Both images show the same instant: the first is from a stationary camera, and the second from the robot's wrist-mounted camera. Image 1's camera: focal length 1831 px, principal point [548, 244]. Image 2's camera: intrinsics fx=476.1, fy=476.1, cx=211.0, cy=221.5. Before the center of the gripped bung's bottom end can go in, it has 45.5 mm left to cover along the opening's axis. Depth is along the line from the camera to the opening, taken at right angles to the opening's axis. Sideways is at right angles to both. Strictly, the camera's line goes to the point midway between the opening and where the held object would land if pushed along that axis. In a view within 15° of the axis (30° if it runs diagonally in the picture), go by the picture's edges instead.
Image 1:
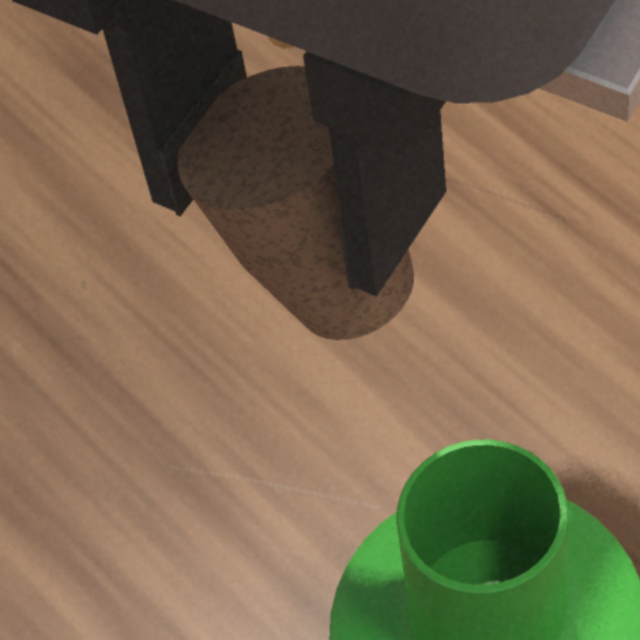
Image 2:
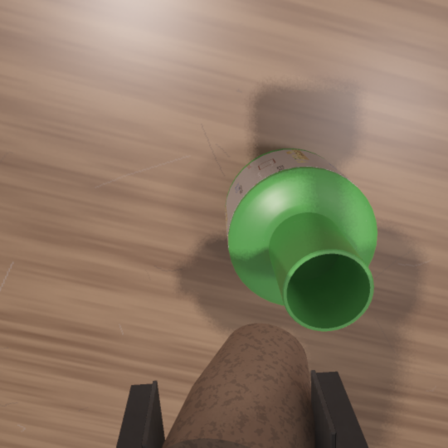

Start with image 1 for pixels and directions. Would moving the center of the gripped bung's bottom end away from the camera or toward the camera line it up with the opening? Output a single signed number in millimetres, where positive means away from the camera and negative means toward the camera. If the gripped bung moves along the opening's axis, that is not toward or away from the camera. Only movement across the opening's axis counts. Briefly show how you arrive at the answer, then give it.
Image 1: leading end at [355, 289], opening at [482, 513]
Image 2: leading end at [264, 358], opening at [328, 292]
Let g be the gap along the axis, d the offset away from image 1's camera, and s the offset to the right in image 1
s ≈ -17.7 mm
In image 1 it looks 38.6 mm out along the axis: 0.46 g + 0.88 d + 0.05 s = 38.6
In image 2 it looks 8.2 mm out along the axis: 0.51 g - 0.85 d - 0.16 s = 8.2
Solving: g = 45.6 mm, d = 21.0 mm
So: -21.0

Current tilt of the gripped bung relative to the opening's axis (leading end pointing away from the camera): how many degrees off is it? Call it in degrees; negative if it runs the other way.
-6

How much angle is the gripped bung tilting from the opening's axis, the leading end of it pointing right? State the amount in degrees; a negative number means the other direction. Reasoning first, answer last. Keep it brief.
Leading end at [355, 289]
30 mm back along its center line: [288, 174]
If it were straight, that would be at [339, 179]
The difference has a component of 50.0 px left
At about 6.47 px/mm, that's 50.0 / 6.47 = 7.7 mm
Its rear end leans asin(7.7 / 30) = 15° that way, so its leading end points right
So: 15
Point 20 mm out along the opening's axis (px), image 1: [478, 459]
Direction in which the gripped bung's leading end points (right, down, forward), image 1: [0.27, 0.62, 0.74]
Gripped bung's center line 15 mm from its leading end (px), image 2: [253, 402]
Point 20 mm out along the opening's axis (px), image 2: [343, 322]
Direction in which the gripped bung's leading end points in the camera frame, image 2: [0.26, -0.39, 0.88]
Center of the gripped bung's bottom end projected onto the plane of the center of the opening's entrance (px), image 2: [250, 278]
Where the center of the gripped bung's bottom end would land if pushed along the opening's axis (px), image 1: [376, 426]
